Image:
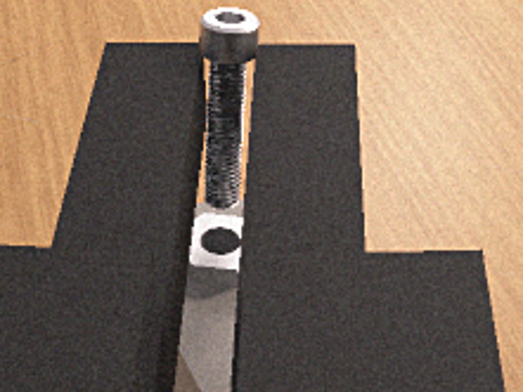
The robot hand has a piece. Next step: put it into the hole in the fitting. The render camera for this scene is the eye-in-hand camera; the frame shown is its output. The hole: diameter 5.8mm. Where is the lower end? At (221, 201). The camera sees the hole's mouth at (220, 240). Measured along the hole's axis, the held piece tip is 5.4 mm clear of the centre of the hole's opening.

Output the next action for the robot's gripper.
Swing the piece's top 10° to the near side, pivoting on its lower end. Shift the piece 2 mm to the near side. Then guide it straight in.
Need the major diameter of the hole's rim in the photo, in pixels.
41
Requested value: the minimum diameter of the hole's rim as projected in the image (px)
28
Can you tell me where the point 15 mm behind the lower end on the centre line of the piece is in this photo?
(225, 104)
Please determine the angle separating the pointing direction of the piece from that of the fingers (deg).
99
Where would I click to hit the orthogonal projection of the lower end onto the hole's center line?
(221, 212)
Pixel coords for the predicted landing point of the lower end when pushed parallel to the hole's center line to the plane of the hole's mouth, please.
(220, 229)
